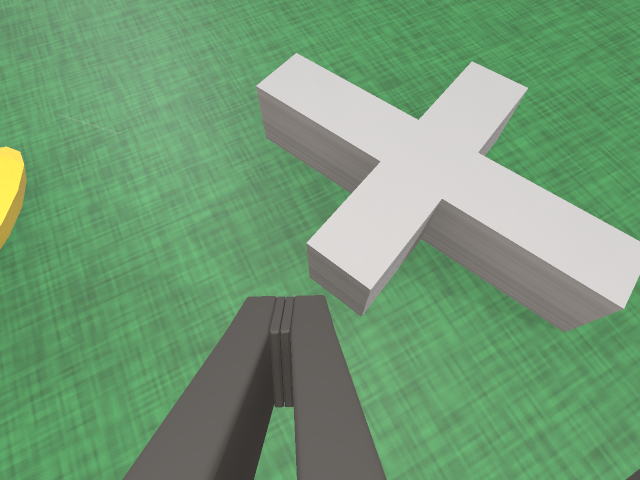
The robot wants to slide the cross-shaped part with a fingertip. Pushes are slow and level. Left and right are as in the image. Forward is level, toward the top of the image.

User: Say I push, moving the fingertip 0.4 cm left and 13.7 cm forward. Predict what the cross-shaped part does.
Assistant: It slides, and turns clockwise by about 35° (seen from above).

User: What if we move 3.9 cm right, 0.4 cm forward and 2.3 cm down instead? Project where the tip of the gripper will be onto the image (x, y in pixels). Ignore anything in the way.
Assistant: (403, 332)

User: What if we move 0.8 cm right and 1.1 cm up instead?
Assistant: (313, 321)
